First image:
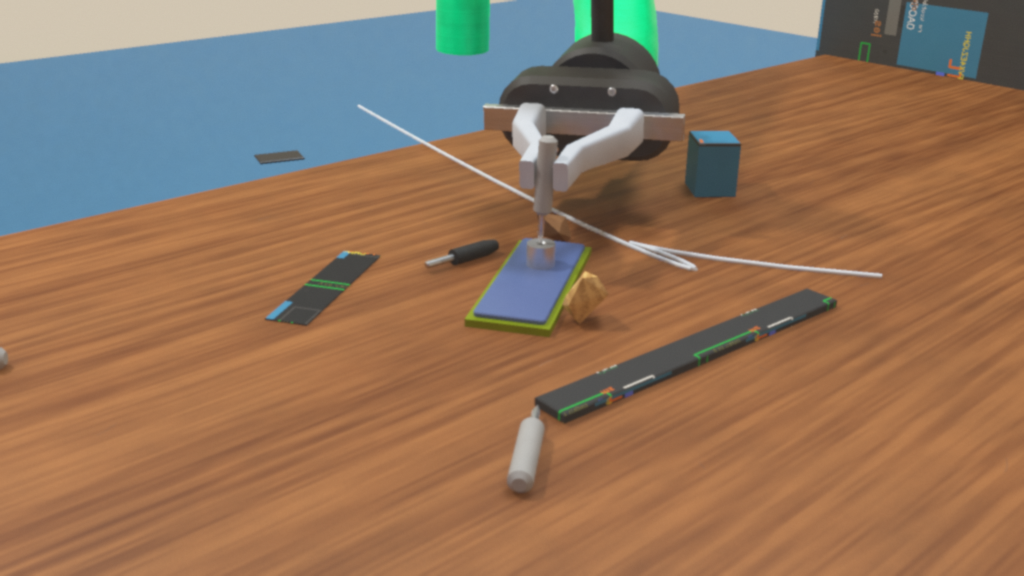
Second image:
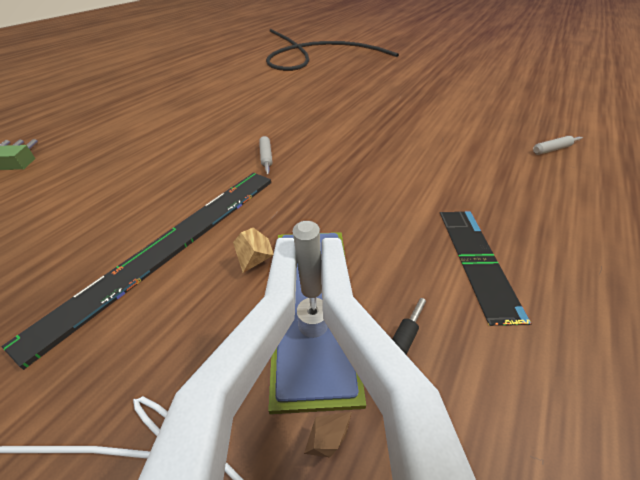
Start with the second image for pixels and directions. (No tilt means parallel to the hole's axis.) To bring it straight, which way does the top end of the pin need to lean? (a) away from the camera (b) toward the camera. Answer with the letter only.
a

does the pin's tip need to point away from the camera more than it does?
no

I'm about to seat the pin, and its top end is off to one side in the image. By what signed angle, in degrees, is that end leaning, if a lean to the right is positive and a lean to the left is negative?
-2°

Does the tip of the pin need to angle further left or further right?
Further left
